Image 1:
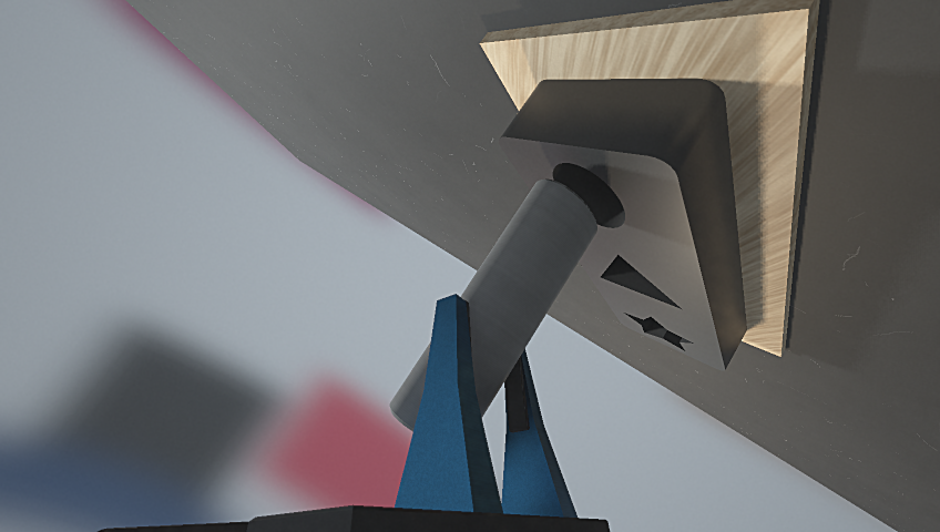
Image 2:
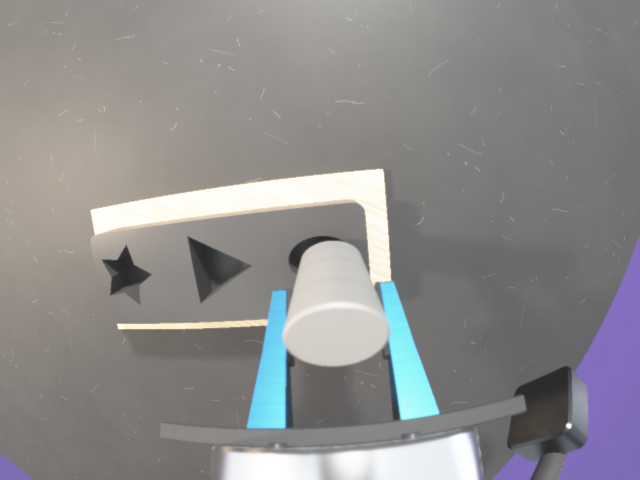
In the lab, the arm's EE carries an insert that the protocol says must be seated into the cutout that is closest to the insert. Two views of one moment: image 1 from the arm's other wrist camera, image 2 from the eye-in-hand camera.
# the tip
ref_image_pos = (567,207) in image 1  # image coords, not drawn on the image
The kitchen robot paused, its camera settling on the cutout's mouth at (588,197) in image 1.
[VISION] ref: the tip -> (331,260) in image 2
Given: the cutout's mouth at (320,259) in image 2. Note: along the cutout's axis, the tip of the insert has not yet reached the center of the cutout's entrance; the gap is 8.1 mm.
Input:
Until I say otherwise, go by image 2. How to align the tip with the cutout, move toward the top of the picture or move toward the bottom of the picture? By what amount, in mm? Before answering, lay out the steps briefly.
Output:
Tip at (331,260), cutout at (320,259)
Gap along the axis ≈ 8.1 mm
Pushed straight in, it lands at (331,256)
Its miss has a component of 2.7 px toward the top of the picture
Scale that way ≈ 1.86 px/mm
Offset = 2.7 / 1.86 = 1.5 mm
Answer: Down, 1.5 mm
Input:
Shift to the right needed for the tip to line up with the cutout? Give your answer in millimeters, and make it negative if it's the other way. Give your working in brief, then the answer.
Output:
Tip at (331,260), cutout at (320,259)
Gap along the axis ≈ 8.1 mm
Pushed straight in, it lands at (331,256)
Its miss has a component of 10.0 px to the right
Scale that way ≈ 1.92 px/mm
Offset = 10.0 / 1.92 = 5.2 mm
Answer: -5.2
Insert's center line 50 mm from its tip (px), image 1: (480,343)
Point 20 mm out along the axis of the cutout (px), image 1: (556,247)
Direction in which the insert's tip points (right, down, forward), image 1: [0.55, -0.82, 0.15]
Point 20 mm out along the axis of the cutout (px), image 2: (320,270)
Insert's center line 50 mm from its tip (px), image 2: (334,299)
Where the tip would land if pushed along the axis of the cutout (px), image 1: (580,187)
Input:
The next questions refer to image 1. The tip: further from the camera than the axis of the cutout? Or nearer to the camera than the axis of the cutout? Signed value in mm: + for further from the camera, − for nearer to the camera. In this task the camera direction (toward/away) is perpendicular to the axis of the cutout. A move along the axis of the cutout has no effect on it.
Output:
-3.8
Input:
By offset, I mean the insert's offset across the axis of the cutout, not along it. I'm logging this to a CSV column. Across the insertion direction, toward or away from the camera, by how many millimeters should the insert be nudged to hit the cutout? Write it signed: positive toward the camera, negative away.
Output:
-3.8
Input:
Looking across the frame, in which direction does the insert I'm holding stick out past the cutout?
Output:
To the left.
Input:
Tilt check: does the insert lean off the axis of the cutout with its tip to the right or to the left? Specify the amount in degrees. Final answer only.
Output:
Left, 1°
